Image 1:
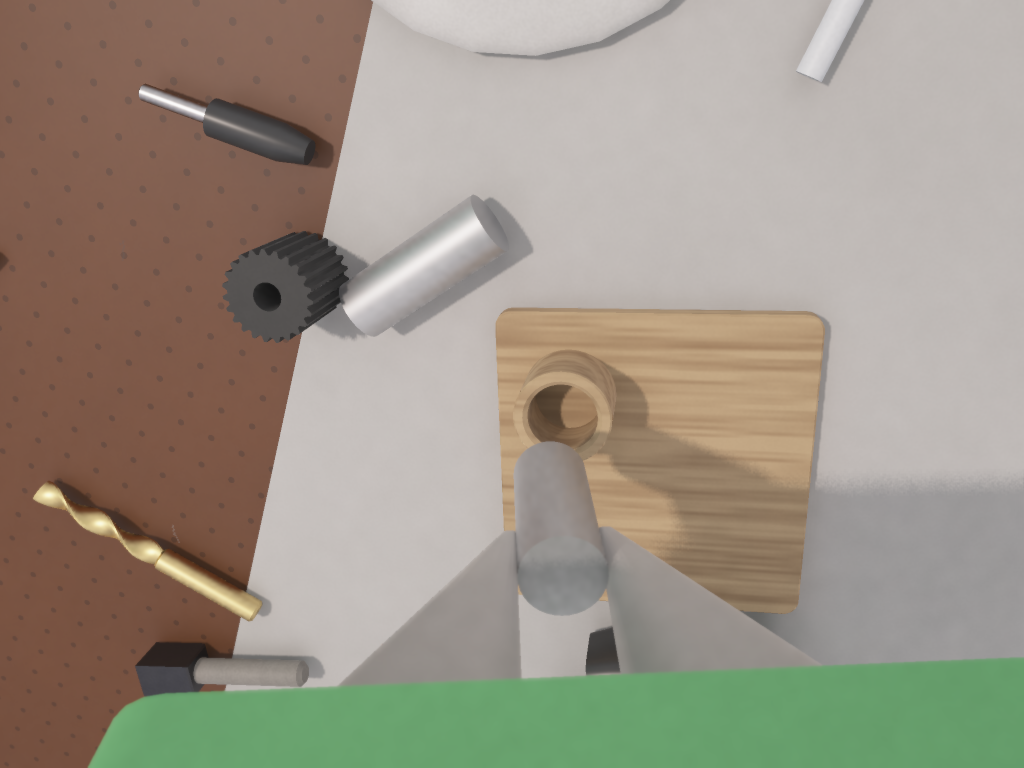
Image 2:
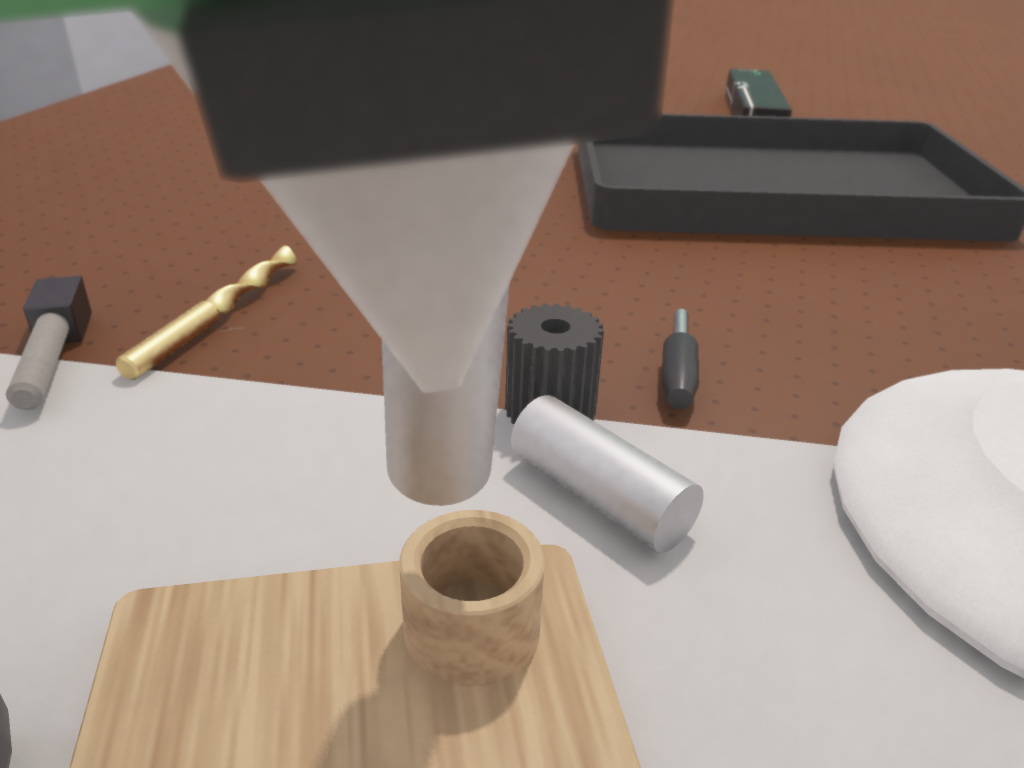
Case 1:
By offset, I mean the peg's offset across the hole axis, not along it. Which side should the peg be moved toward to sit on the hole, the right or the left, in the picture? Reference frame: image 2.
right

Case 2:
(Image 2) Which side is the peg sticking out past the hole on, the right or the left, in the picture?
left

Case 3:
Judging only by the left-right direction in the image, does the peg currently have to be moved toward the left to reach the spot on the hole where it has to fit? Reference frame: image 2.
No

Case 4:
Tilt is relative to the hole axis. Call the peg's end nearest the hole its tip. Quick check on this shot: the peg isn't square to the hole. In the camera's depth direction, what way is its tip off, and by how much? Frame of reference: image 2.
Away from the camera, 11°

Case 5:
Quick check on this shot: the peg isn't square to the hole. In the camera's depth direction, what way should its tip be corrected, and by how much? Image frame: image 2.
Toward the camera, 11°

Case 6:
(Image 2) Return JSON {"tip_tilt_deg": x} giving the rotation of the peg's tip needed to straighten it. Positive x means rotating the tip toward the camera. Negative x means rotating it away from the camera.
{"tip_tilt_deg": 11}

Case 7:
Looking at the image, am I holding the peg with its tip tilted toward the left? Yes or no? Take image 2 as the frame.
Yes
